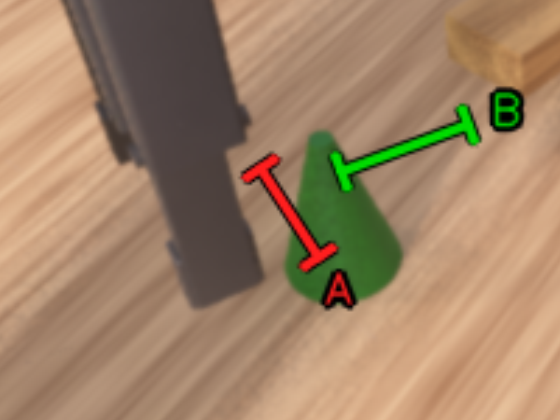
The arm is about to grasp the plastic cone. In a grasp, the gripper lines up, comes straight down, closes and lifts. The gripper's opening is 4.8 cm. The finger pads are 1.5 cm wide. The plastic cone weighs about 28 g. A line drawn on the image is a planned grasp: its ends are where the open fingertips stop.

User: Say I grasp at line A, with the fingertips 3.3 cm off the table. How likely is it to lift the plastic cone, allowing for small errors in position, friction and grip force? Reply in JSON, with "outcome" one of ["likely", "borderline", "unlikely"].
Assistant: {"outcome": "unlikely"}
